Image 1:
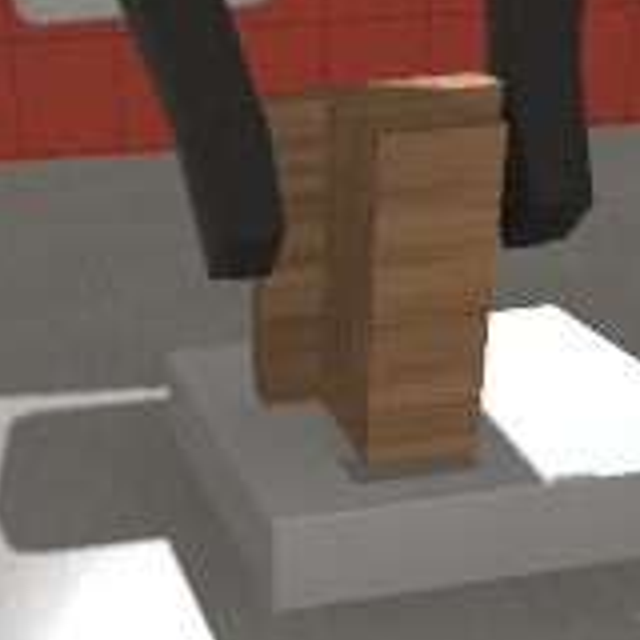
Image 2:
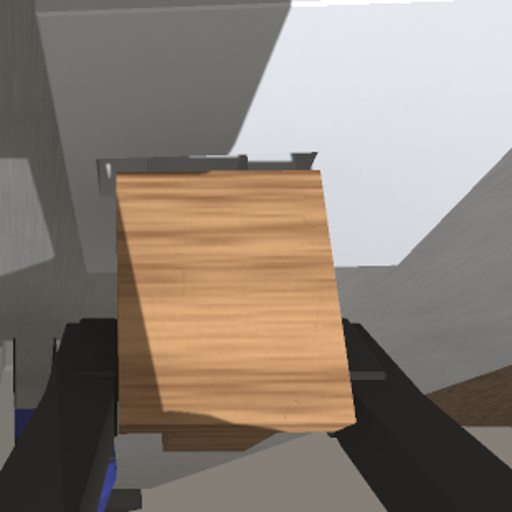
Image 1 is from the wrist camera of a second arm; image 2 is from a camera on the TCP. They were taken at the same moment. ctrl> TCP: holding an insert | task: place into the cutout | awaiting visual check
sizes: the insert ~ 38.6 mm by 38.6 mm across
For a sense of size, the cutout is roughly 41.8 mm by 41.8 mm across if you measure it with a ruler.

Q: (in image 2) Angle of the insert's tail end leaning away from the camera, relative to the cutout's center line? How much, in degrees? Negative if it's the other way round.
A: +1

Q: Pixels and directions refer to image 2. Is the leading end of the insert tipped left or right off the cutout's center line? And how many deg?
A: 0 degrees

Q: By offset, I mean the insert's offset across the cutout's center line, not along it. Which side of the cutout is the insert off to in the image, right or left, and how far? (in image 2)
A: Right, 2 mm

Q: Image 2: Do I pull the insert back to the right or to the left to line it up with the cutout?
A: left
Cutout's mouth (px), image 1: (378, 429)
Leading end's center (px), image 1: (386, 414)
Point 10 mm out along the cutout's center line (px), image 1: (380, 372)
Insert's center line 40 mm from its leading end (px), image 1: (399, 161)
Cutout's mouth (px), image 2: (195, 213)
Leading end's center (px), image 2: (203, 221)
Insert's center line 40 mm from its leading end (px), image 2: (215, 400)
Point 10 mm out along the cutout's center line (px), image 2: (198, 253)
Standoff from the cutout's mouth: 2 mm
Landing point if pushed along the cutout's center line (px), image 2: (202, 212)
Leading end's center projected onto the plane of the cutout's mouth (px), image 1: (386, 427)

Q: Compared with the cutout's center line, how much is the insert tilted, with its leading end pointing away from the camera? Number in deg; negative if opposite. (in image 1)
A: +1
